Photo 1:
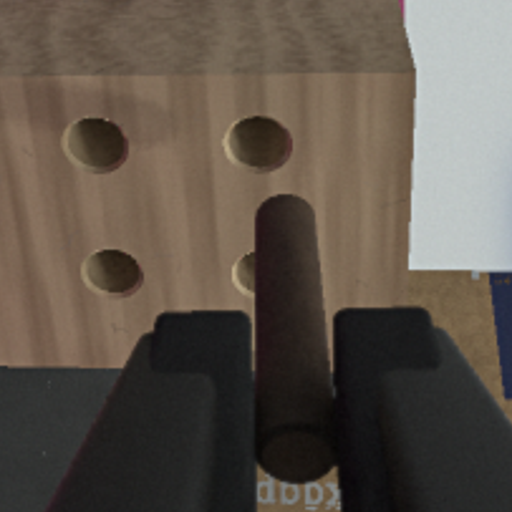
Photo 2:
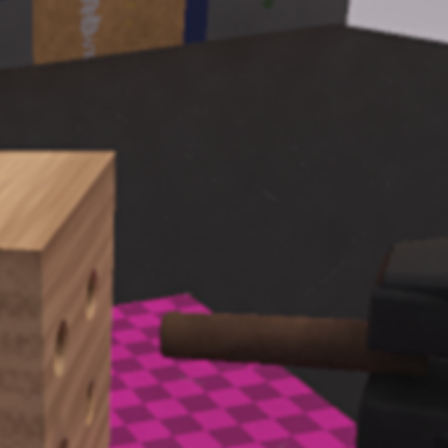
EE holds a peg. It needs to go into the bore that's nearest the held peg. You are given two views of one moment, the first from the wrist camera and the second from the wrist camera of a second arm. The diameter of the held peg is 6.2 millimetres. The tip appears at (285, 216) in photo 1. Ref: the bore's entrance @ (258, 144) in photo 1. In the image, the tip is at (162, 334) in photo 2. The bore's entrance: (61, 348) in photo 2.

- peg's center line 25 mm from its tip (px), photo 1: (294, 408)
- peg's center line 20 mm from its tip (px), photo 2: (334, 344)
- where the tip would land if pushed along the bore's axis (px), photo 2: (61, 325)
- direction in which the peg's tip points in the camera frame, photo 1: [0.03, -0.39, 0.92]
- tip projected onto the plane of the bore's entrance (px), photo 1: (286, 145)
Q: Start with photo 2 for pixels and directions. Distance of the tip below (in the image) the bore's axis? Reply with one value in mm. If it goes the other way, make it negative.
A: -3.0
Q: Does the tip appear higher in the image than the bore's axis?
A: yes
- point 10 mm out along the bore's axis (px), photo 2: (135, 355)
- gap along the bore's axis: 13.3 mm
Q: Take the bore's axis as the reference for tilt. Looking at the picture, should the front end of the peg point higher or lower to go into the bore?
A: higher
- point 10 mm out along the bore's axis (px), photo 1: (254, 195)
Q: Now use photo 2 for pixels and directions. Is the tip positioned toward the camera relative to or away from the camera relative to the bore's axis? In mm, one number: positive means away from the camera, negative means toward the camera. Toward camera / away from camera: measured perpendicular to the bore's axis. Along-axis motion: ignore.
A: -1.3
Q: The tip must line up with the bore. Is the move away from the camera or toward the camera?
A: away
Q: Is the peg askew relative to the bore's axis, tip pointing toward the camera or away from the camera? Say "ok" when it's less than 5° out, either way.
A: ok
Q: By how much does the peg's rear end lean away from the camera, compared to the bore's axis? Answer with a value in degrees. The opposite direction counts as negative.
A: -2
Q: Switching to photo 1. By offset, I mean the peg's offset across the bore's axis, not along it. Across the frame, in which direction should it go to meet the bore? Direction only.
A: left
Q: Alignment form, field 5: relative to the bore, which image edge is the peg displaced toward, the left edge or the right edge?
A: Right edge
